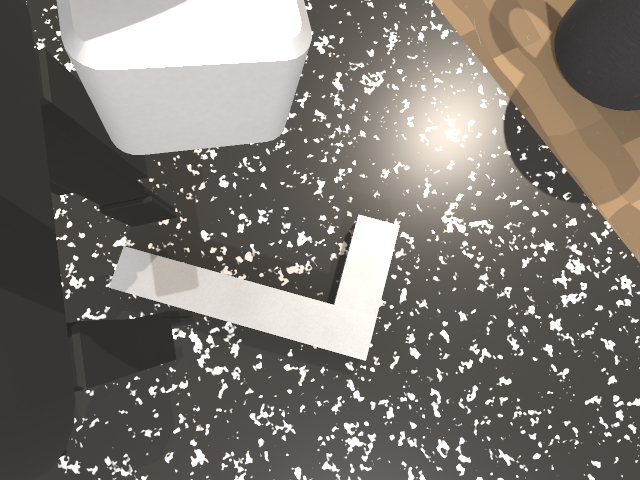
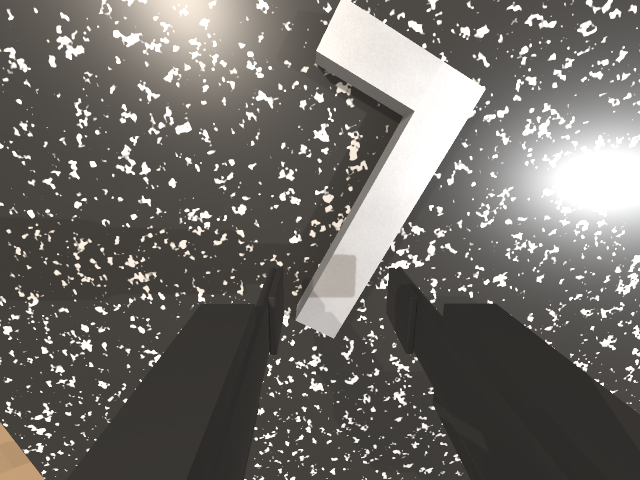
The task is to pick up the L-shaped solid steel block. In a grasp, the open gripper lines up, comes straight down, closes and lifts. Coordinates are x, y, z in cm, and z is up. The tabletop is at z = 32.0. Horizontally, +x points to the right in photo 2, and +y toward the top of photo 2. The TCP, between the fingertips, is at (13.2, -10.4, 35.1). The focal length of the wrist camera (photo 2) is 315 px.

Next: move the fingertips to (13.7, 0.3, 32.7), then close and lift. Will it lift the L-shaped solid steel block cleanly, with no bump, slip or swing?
No.
